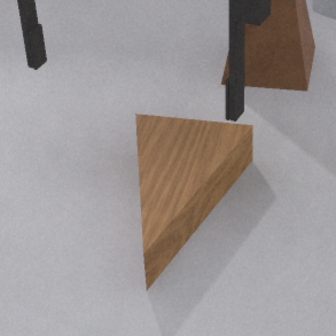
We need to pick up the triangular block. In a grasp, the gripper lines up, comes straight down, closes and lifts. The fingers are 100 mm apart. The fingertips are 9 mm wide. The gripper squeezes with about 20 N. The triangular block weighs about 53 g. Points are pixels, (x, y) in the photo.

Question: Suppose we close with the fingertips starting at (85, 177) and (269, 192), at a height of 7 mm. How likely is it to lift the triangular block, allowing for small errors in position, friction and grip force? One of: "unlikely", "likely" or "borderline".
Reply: likely
